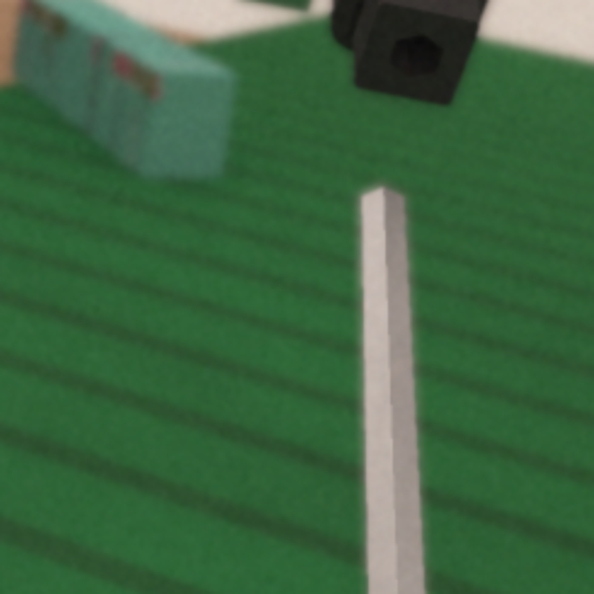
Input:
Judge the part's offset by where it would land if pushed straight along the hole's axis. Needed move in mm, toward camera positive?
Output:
6 mm
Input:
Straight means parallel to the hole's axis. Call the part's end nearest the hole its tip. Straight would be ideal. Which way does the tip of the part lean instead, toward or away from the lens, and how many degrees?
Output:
Away from the lens, 3°
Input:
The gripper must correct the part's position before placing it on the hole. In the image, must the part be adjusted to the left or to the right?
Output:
To the right
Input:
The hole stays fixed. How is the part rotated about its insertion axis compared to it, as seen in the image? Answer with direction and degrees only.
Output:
counterclockwise 14 degrees
